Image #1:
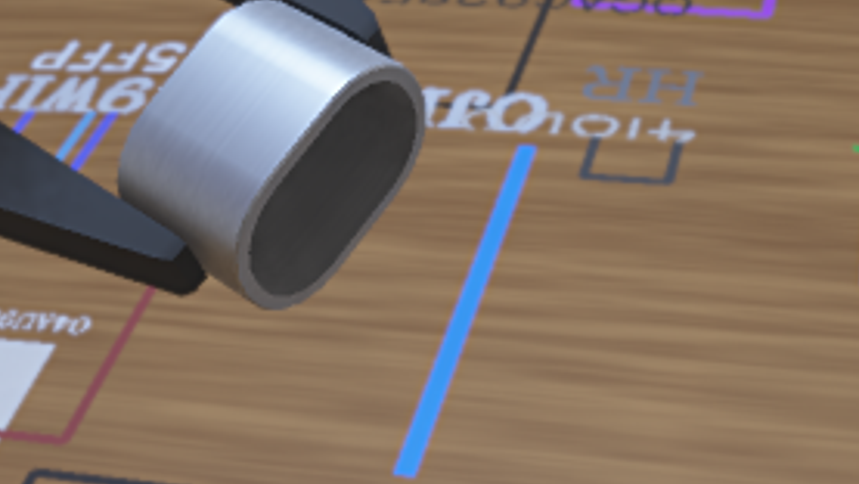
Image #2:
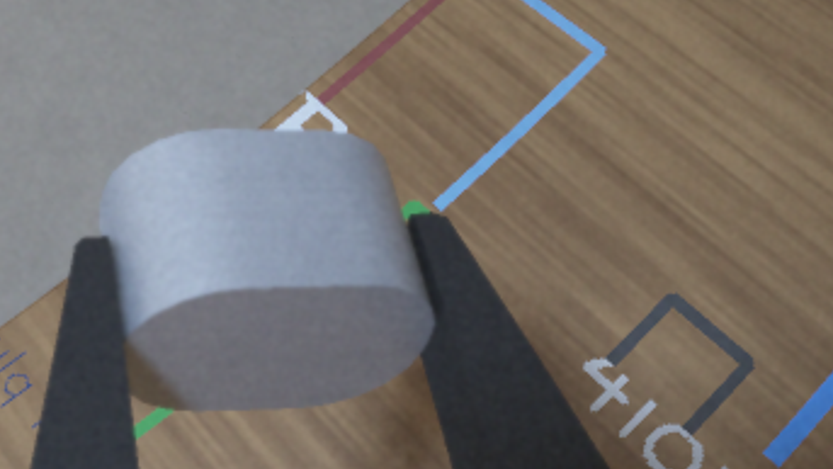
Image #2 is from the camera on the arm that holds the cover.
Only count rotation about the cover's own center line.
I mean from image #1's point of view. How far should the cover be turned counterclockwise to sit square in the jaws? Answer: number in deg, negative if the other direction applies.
-6
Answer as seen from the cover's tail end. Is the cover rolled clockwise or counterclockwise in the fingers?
Clockwise
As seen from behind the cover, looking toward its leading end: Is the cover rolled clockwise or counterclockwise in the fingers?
Clockwise
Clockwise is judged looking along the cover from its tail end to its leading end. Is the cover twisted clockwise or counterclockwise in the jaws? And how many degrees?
Clockwise, 6°
